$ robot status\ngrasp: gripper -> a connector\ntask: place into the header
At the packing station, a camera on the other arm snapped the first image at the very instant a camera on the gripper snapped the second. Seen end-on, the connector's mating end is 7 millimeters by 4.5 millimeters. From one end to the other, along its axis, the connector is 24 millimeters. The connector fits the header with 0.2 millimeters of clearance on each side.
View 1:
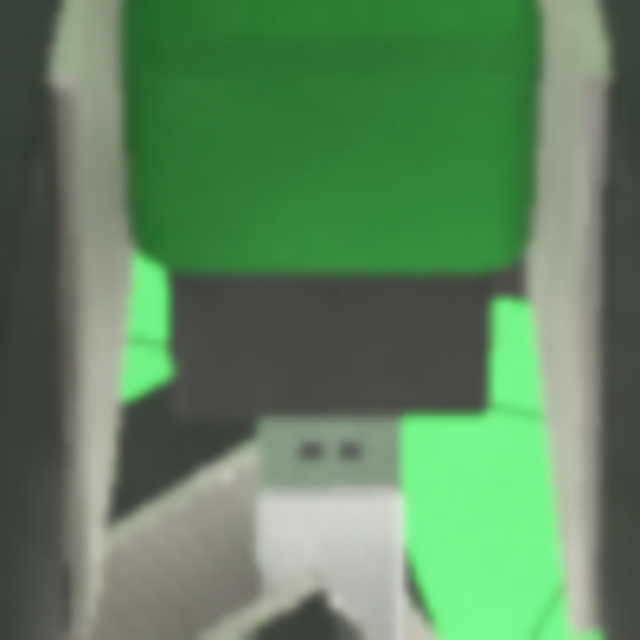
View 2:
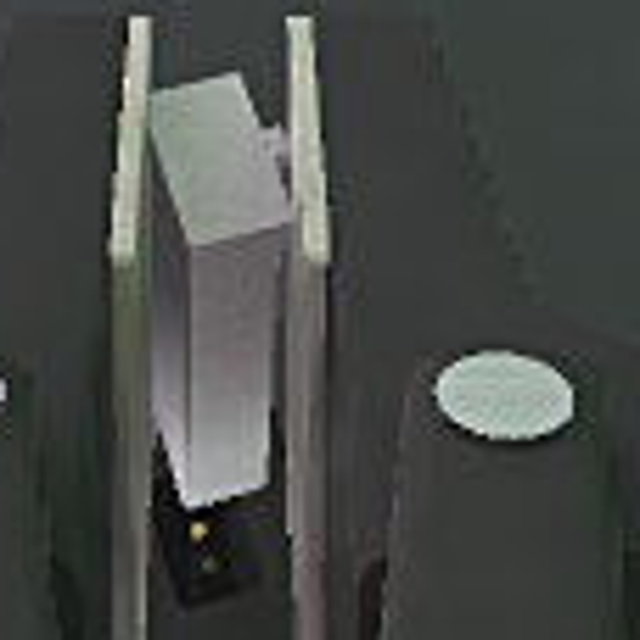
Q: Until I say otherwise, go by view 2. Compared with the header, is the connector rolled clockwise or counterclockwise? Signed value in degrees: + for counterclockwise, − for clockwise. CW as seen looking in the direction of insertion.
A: 0
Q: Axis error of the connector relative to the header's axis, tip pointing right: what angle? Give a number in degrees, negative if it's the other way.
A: 0
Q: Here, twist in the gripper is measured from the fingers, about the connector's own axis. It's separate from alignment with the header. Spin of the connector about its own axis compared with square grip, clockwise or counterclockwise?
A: counterclockwise
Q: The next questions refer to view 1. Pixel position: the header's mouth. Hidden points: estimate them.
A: (331, 311)
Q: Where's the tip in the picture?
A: (331, 451)
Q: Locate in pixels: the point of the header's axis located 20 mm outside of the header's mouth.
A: (331, 585)
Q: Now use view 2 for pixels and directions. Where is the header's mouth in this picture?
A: (203, 533)
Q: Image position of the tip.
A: (206, 438)
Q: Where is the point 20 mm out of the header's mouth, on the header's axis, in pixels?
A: (208, 331)
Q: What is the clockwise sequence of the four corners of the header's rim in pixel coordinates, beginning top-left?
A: (142, 484), (226, 459), (267, 585), (180, 612)
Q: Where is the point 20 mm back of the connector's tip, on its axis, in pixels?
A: (213, 210)
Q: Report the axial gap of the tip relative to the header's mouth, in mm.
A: 9.9 mm
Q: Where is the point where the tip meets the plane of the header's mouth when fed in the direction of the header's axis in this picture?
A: (204, 533)
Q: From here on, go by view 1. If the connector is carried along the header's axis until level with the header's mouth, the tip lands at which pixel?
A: (331, 310)
